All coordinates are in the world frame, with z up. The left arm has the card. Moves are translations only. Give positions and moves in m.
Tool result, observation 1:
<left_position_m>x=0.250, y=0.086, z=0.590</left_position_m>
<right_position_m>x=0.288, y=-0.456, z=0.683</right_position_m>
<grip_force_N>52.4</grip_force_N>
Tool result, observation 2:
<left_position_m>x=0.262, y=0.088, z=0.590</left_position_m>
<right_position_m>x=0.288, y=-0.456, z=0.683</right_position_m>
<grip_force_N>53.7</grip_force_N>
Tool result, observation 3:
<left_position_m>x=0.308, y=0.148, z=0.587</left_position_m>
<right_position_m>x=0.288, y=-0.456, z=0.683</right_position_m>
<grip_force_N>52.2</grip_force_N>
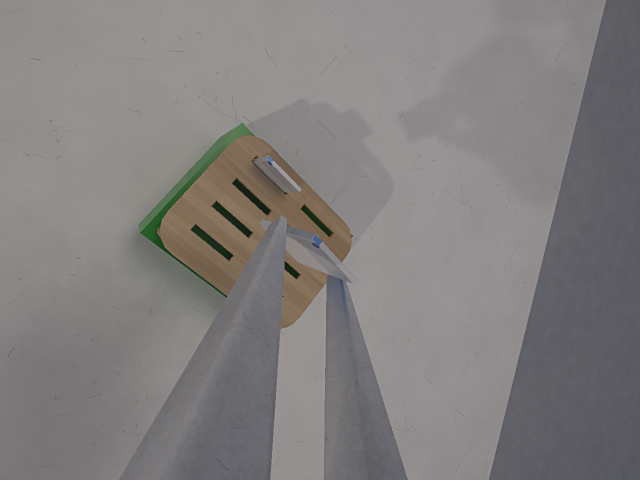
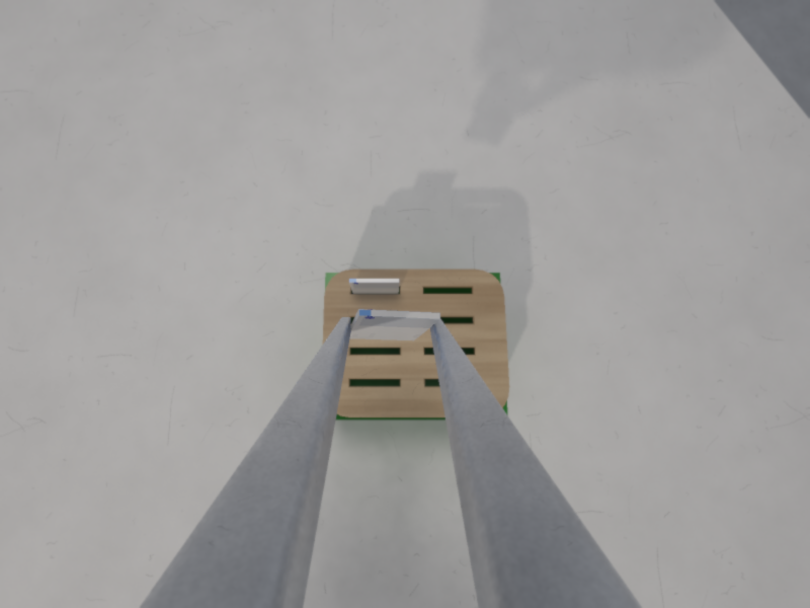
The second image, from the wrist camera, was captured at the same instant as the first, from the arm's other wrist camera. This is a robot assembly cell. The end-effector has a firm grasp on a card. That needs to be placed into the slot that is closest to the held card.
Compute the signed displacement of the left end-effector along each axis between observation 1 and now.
x=0.058, y=0.062, z=-0.003
